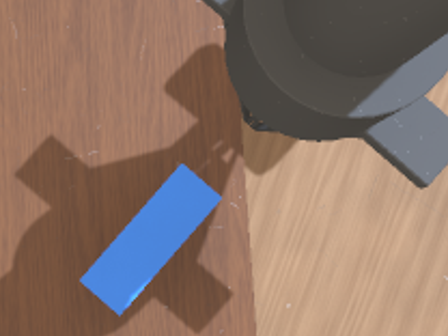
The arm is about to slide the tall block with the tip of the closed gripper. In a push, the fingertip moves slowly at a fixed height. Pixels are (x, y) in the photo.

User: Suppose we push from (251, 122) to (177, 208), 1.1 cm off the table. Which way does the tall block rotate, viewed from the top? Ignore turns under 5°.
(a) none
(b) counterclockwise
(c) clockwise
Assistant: a
